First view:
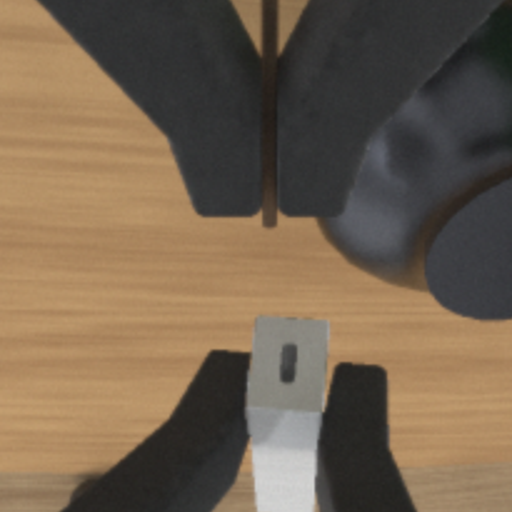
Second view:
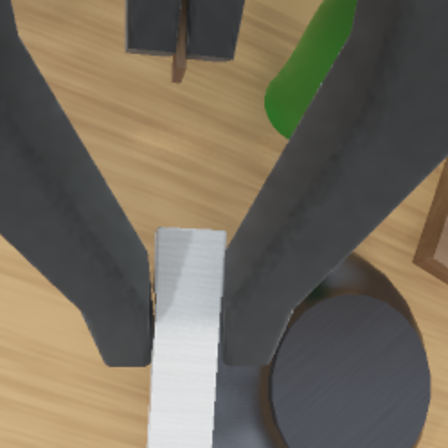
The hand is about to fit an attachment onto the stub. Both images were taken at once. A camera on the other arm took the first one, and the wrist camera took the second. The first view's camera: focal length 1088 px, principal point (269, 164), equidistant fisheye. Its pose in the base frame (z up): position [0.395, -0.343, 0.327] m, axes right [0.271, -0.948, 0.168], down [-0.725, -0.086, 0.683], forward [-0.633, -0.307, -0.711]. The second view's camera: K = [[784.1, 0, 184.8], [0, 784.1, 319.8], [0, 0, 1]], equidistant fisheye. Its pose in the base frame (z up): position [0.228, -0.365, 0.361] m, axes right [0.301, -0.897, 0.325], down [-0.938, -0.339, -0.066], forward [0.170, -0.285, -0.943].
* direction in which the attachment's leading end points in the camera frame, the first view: [-0.02, -0.59, -0.81]
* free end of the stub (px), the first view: (269, 212)
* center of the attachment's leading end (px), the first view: (288, 362)
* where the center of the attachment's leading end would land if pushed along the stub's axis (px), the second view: (192, 78)
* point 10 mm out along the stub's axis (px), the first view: (269, 266)
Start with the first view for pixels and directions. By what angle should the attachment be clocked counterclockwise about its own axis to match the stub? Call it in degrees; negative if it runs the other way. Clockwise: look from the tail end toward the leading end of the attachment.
-6
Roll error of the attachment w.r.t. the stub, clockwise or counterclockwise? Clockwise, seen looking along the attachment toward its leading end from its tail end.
counterclockwise
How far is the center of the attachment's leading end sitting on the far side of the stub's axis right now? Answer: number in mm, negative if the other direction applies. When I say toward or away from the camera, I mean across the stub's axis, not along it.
1
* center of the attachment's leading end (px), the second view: (189, 229)
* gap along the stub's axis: 31 mm
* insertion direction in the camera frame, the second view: [0.02, -0.98, 0.20]
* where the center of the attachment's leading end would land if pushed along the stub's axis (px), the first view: (291, 209)
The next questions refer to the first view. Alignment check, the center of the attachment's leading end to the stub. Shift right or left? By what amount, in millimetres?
left, 3 mm
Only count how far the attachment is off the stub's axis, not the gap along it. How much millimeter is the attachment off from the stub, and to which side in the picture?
3 mm to the right
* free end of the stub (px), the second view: (178, 75)
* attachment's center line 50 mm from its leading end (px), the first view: (288, 471)
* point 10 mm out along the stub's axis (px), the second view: (177, 121)
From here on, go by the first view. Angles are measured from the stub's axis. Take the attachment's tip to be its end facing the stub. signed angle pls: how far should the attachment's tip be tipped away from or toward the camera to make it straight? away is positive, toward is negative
+17°
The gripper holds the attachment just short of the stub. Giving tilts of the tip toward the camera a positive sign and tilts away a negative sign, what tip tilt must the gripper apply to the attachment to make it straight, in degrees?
-17°
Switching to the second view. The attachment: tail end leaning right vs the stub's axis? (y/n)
no
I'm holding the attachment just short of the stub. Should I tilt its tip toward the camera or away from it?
Away from the camera.
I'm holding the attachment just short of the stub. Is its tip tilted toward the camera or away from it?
Toward the camera.
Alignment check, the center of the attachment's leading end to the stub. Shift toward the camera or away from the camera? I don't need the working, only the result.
toward
